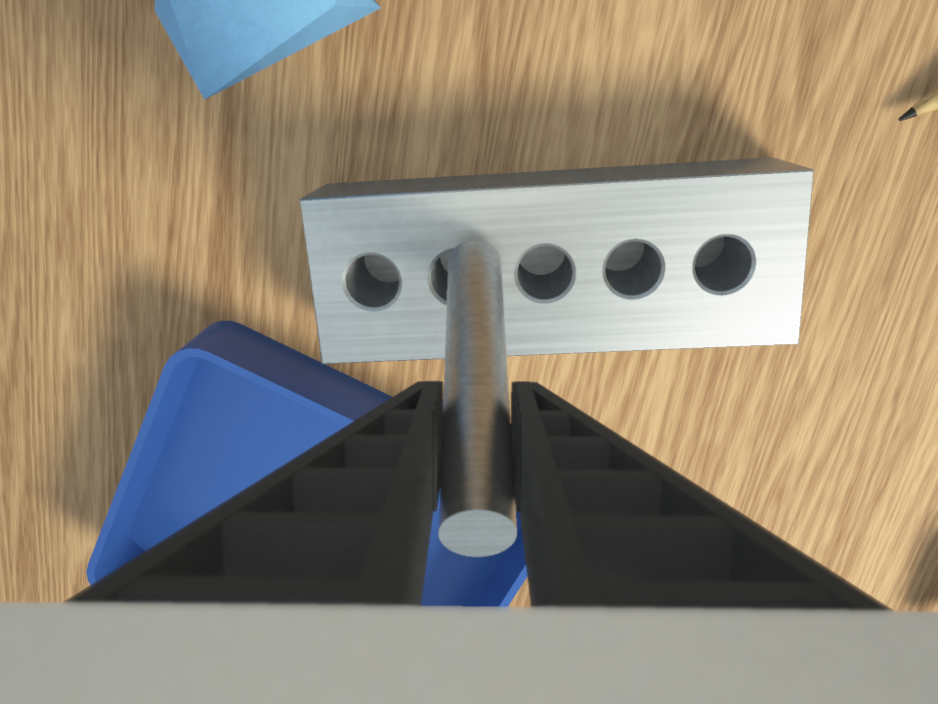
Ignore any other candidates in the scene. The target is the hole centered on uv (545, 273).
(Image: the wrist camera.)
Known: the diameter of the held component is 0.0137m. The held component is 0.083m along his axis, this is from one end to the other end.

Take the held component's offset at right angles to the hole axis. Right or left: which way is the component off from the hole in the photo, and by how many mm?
Left, 18 mm

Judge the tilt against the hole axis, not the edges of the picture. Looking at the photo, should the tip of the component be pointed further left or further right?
It should be pointed further right.

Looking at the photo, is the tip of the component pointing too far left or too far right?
It's pointing too far left.

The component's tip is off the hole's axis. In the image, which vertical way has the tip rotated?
Up

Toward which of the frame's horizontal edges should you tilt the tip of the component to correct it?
Toward the bottom edge

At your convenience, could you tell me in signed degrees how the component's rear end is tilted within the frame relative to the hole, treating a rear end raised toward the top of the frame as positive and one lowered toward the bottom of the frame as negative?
-21°

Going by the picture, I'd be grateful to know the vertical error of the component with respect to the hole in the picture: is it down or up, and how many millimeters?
Up, 3 mm

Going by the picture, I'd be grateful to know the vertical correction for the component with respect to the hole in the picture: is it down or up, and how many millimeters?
Down, 3 mm

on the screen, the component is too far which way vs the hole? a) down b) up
b
